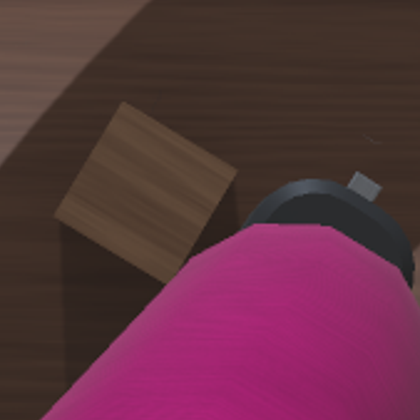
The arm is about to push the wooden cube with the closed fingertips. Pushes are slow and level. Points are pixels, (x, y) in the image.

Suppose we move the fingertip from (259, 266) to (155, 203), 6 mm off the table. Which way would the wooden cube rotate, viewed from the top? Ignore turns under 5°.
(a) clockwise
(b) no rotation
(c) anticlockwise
b
